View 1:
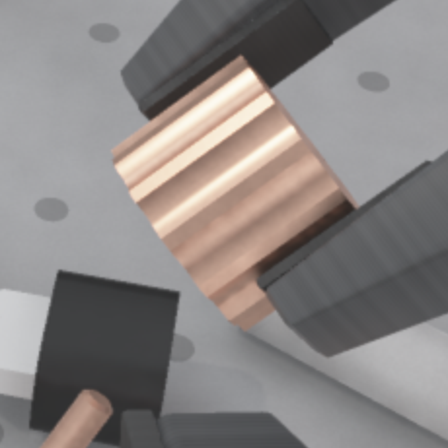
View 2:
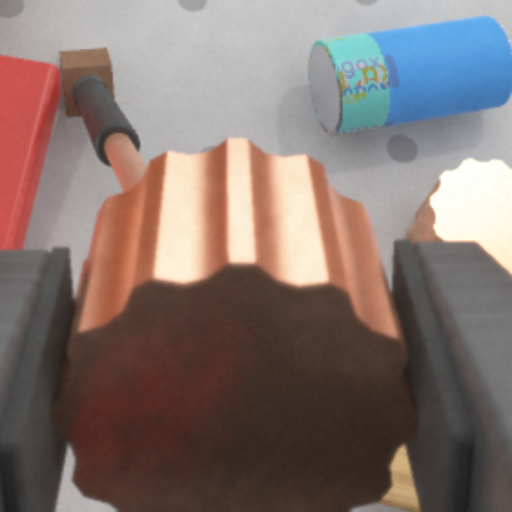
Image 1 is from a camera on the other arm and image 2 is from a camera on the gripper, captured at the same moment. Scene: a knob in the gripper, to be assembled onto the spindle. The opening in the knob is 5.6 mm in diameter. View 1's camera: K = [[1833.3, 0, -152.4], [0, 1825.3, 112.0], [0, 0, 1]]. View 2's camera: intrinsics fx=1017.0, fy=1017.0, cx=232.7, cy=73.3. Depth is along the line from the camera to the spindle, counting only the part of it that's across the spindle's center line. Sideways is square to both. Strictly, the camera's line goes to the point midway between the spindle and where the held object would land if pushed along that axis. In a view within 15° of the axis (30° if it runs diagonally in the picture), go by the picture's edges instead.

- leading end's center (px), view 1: [178, 239]
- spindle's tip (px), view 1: [99, 398]
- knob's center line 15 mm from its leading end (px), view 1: [265, 177]
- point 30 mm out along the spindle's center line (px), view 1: [220, 237]
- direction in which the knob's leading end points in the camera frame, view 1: [-0.77, 0.60, 0.21]
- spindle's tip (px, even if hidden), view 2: [162, 232]
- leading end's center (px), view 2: [232, 272]
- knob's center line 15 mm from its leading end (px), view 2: [234, 363]
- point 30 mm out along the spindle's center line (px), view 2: [203, 309]
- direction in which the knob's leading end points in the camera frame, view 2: [-0.01, -0.38, 0.93]
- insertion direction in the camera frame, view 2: [-0.20, -0.11, 0.97]
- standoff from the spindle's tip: 26.1 mm
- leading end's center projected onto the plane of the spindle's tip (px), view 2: [192, 212]
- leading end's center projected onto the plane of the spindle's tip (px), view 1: [74, 379]

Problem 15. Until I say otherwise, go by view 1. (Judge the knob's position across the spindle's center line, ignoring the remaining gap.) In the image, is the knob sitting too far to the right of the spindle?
No

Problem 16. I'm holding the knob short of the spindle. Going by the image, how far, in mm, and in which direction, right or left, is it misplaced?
4.5 mm, left

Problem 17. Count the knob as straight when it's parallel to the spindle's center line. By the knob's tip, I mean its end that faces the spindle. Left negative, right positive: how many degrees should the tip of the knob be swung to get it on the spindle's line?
18°

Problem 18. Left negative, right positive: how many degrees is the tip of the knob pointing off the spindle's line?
-18°
